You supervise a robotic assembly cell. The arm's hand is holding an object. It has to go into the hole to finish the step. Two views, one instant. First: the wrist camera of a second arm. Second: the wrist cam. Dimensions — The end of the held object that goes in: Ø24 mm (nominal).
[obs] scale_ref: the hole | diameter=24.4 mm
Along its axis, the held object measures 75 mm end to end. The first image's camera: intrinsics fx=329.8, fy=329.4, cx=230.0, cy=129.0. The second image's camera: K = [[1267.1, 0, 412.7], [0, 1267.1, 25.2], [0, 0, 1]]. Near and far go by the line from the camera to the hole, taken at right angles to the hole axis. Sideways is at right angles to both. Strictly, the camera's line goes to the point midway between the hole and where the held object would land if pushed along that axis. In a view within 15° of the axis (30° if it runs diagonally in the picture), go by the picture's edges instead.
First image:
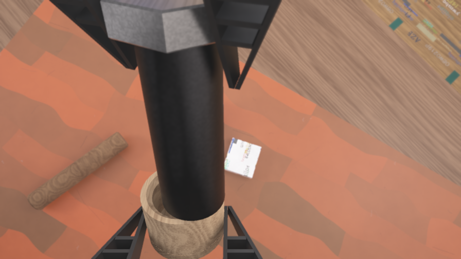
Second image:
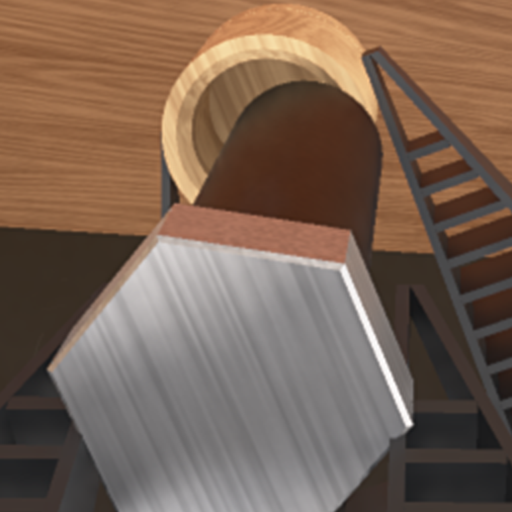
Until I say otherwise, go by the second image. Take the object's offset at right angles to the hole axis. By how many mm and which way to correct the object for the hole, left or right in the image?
6.7 mm left

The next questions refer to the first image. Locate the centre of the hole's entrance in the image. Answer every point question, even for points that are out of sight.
[182, 190]

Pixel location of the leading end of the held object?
[193, 195]

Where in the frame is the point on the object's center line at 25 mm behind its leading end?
[188, 145]

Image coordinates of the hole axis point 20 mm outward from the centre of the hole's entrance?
[177, 152]

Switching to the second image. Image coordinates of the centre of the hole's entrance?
[266, 137]

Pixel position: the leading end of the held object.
[306, 154]

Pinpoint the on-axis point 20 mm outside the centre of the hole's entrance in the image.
[248, 180]

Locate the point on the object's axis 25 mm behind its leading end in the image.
[287, 213]

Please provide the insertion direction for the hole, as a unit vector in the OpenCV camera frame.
[0.02, -0.22, 0.98]

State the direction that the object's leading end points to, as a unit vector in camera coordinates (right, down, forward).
[0.02, -0.22, 0.98]

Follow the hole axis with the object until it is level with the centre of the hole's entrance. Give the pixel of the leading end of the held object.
[307, 151]

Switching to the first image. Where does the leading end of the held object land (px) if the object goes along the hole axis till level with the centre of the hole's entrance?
[194, 198]

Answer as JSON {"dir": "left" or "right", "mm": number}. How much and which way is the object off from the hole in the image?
{"dir": "right", "mm": 4.1}

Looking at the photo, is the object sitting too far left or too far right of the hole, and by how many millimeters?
Too far right, 4.1 mm
